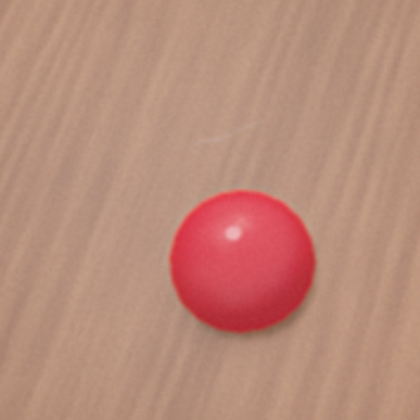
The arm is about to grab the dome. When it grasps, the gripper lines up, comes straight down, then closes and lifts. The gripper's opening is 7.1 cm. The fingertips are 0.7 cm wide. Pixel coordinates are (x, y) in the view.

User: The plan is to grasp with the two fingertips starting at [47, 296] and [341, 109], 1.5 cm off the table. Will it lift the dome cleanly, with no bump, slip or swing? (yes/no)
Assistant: no
